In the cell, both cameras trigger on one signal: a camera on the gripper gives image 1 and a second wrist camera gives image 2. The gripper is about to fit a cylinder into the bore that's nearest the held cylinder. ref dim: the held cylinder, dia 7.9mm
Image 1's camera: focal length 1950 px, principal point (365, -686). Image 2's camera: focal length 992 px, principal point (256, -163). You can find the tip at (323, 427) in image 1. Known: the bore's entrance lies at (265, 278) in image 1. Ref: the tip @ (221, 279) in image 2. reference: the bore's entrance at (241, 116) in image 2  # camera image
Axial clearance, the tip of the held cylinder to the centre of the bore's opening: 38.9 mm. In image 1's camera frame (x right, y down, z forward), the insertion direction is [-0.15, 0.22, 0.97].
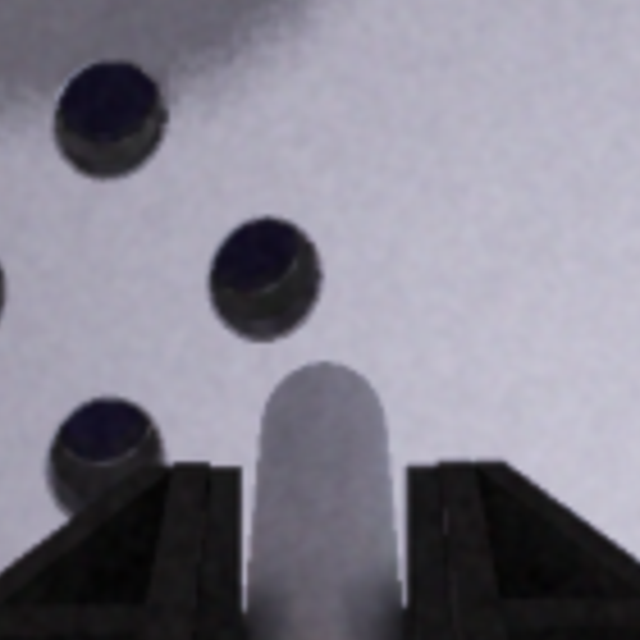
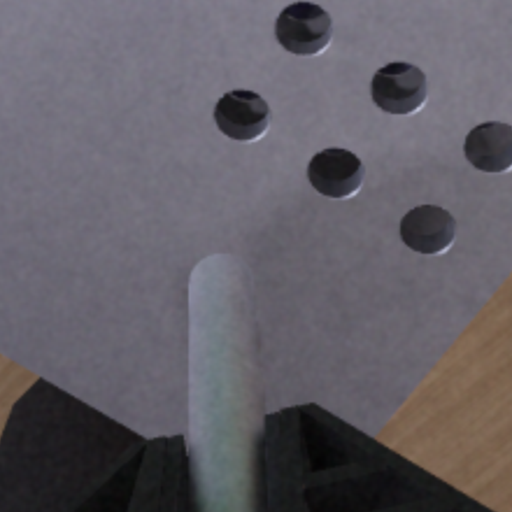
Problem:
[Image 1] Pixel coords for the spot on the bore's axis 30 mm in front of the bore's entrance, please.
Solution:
(308, 396)
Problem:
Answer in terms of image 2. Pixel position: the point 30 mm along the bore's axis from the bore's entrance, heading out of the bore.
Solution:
(225, 229)
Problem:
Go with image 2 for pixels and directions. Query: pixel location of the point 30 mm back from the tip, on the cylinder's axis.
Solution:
(230, 479)
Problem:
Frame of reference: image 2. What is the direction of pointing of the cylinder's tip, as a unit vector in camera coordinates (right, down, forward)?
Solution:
[-0.06, -0.19, 0.98]
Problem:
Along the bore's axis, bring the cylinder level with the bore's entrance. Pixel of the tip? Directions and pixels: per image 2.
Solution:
(243, 121)
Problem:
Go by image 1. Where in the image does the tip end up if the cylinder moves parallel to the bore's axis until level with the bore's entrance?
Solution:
(264, 267)
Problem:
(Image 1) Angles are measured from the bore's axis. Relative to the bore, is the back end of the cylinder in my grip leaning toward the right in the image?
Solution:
No
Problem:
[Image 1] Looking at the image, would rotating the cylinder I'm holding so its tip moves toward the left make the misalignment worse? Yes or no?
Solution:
No
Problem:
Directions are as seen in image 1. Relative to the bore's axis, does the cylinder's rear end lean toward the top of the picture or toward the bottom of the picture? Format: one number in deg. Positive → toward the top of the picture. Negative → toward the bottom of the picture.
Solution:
-1
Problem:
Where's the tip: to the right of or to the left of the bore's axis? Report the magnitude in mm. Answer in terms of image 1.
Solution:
Left, 0.1 mm
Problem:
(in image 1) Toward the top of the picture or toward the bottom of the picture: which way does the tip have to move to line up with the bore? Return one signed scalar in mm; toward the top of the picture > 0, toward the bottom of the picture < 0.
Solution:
-0.9
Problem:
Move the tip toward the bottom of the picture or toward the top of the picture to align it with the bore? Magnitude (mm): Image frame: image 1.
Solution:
Down, 0.9 mm
